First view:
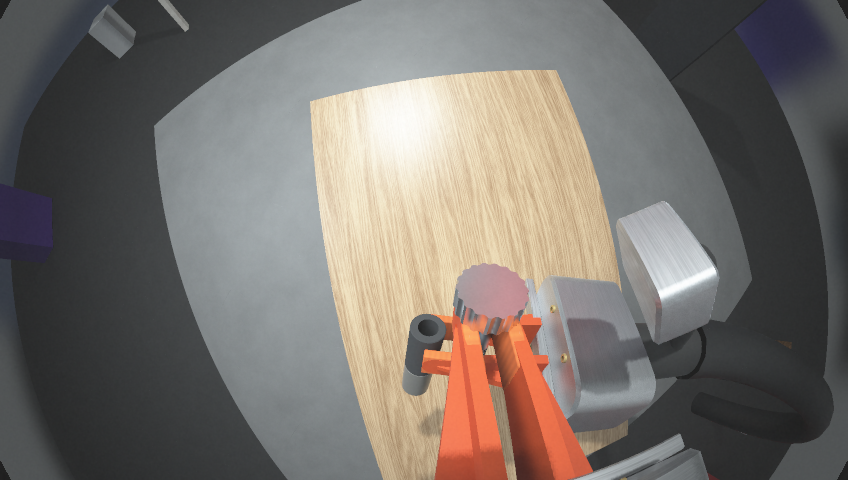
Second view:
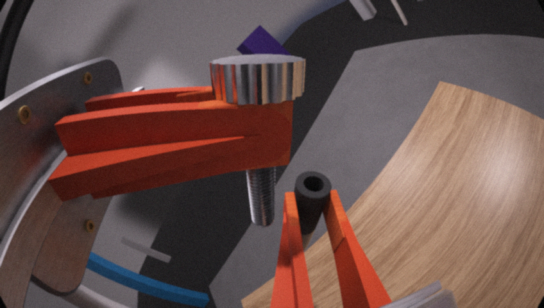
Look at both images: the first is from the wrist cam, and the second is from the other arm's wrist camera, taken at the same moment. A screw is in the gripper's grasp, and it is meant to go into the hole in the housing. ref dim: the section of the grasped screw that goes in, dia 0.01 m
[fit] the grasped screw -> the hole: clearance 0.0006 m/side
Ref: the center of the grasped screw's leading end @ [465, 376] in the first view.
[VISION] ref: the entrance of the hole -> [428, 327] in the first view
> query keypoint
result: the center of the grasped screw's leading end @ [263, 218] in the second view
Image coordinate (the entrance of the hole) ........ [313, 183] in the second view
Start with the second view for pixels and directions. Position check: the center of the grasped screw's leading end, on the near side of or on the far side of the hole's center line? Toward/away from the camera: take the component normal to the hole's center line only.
Near side

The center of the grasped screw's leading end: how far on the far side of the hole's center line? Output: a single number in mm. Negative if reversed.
-26.2

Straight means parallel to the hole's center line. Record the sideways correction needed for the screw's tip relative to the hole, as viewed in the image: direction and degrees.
Left, 2°

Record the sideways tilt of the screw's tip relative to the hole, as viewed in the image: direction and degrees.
Right, 2°
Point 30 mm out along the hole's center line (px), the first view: [436, 289]
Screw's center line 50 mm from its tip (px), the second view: [258, 107]
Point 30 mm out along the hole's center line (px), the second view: [325, 135]
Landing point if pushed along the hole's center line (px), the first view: [464, 377]
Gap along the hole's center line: 0.5 mm

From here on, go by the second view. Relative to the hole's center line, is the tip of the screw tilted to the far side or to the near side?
Near side

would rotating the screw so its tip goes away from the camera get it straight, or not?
yes
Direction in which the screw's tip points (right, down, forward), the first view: [-0.04, 0.78, 0.62]

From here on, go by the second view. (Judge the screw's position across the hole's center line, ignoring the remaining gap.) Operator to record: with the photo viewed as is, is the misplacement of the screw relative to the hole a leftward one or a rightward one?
Leftward

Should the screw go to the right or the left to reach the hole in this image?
The right
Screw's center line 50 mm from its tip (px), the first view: [485, 314]
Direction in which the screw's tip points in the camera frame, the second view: [0.00, 0.82, 0.57]
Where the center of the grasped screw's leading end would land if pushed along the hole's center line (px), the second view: [263, 219]

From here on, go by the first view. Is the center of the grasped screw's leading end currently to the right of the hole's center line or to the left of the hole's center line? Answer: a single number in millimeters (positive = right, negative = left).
25.6
